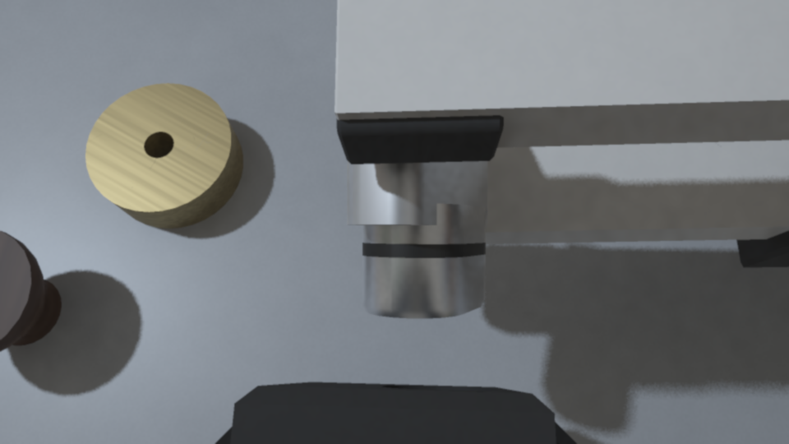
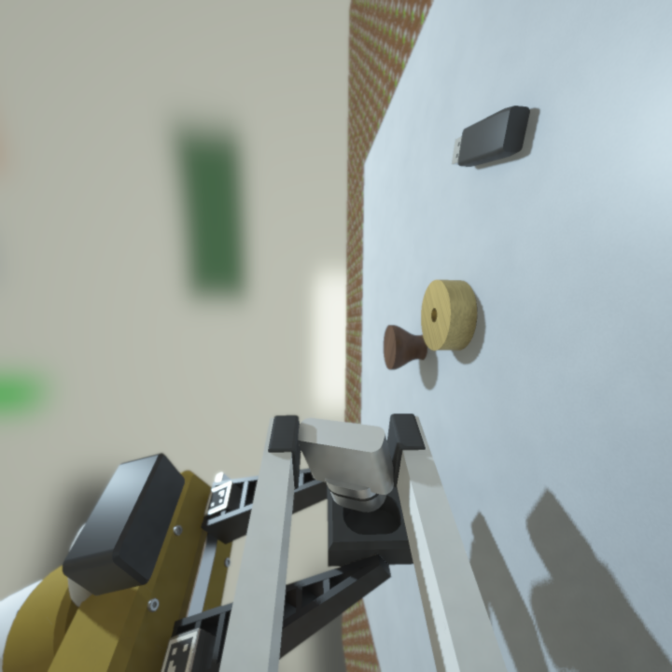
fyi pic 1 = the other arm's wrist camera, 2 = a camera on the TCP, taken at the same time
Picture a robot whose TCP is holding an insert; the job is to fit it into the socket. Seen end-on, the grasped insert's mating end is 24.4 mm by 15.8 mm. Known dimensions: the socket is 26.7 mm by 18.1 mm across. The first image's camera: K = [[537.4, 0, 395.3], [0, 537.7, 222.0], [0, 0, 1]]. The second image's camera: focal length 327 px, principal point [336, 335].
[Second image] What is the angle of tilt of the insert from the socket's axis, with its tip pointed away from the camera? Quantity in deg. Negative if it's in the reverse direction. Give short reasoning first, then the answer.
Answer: Tip at [358, 492]
30 mm back along its center line: [342, 447]
If it were straight, that would be at [362, 445]
The difference has a component of 2.9 px toward the camera
At about 2.12 px/mm, that's 2.9 / 2.12 = 1.4 mm
Its tail end leans asin(1.4 / 30) = 3° that way, so its tip points away from the camera
Answer: 3
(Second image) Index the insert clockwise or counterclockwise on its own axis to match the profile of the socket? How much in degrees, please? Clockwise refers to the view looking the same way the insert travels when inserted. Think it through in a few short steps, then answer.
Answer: Across its tip, its midline runs from [335, 487] to [384, 498]
Matched to the socket, that would run from [333, 497] to [385, 487]
So it's rolled about 23° clockwise
Answer: counterclockwise, 23°
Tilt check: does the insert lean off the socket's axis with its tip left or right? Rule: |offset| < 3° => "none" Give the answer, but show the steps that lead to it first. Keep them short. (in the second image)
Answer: Tip at [358, 492]
30 mm back along its center line: [342, 447]
If it were straight, that would be at [362, 445]
The difference has a component of 19.6 px left
At about 2.62 px/mm, that's 19.6 / 2.62 = 7.5 mm
Its tail end leans asin(7.5 / 30) = 14° that way, so its tip points right
Answer: right
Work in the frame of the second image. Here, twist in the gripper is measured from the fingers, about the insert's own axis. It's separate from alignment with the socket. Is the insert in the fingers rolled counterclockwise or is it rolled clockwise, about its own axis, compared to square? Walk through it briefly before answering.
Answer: Across its tip, its midline runs from [335, 487] to [384, 498]
Square in the fingers, that would run from [333, 497] to [385, 487]
So it's rolled about 23° clockwise
Answer: clockwise
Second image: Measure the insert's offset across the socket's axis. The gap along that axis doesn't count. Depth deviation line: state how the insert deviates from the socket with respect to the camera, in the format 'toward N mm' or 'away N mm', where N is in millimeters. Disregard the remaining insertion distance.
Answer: away 0.9 mm
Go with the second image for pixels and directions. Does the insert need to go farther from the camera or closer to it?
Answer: Closer to the camera, by 0.9 mm.
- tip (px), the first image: [426, 307]
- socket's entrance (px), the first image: [438, 387]
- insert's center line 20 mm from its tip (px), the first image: [426, 180]
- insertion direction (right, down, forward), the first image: [-0.03, 0.96, -0.27]
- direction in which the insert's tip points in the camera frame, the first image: [-0.01, 1.00, -0.02]
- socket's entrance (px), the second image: [372, 513]
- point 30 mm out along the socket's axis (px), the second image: [377, 470]
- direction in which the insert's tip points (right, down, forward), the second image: [0.24, 0.82, 0.51]
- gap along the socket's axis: 12.2 mm
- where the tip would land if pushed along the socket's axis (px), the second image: [357, 508]
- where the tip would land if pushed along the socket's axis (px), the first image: [425, 388]
